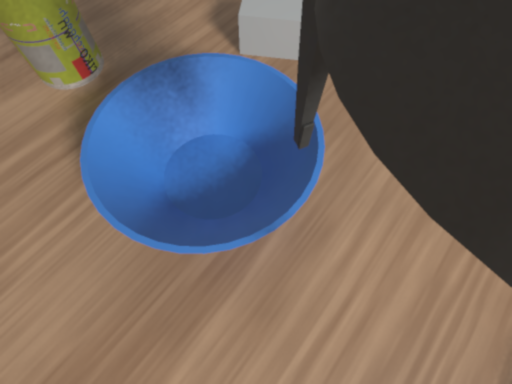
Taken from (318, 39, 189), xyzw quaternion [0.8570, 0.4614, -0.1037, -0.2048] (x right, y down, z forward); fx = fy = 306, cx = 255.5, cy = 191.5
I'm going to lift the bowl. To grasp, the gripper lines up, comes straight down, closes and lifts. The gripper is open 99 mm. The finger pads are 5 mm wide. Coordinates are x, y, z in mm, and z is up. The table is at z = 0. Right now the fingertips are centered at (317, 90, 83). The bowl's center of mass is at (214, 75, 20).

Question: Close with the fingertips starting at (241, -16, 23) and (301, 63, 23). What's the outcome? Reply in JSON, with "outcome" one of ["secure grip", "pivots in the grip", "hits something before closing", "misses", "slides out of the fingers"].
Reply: {"outcome": "misses"}
